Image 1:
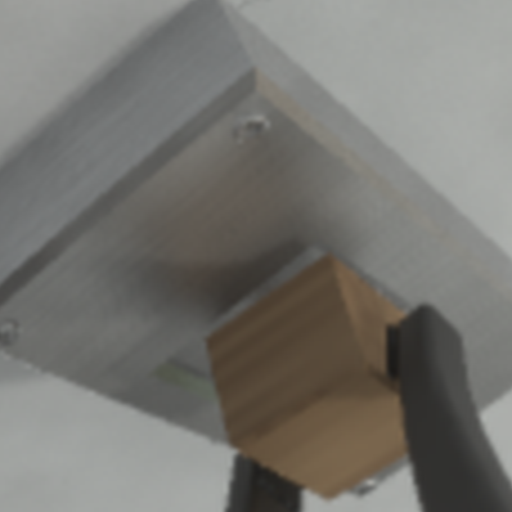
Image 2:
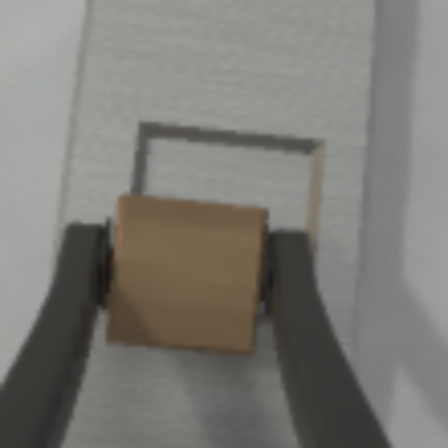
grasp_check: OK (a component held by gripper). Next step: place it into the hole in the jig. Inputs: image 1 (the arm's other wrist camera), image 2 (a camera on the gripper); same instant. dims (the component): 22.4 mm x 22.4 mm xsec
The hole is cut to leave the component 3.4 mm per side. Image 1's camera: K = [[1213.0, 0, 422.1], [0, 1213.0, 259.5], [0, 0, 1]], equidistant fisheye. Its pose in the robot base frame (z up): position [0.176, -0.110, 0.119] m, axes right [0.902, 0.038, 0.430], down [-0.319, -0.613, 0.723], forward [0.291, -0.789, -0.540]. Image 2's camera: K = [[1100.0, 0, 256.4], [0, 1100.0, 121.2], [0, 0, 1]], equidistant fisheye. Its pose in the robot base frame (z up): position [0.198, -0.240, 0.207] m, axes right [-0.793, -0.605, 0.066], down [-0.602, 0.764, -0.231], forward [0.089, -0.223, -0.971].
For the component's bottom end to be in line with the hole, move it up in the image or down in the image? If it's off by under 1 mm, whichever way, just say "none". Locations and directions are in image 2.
Up
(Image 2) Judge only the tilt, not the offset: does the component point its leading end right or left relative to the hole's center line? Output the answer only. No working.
Left
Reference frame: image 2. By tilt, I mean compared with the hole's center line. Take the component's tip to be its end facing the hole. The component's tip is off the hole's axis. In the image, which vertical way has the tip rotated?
Up
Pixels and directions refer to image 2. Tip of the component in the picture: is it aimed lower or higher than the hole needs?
higher
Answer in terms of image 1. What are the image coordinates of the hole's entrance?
(293, 342)
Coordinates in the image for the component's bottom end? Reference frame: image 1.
(310, 325)
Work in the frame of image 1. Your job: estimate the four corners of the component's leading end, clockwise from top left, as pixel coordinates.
(212, 332), (325, 254), (405, 318), (297, 388)
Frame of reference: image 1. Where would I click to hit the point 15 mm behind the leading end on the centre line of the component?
(335, 405)
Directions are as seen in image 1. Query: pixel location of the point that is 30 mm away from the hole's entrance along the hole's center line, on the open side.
(372, 501)
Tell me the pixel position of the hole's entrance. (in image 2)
(223, 223)
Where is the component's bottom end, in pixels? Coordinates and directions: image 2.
(178, 266)
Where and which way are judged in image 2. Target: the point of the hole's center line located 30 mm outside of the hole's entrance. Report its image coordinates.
(230, 195)
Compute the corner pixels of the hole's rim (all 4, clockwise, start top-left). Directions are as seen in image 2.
(149, 133), (313, 150), (299, 315), (130, 298)
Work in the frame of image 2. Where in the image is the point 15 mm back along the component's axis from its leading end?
(184, 273)
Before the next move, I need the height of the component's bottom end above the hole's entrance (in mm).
5
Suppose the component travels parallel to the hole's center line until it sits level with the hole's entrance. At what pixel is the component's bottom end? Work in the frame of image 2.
(178, 269)
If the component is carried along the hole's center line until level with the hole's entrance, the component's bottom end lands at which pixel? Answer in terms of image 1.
(297, 298)
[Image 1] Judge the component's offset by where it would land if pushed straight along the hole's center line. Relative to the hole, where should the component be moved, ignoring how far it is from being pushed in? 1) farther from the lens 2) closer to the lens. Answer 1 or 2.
1
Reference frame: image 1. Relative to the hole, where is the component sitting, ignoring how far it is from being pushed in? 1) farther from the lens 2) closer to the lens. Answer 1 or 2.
2
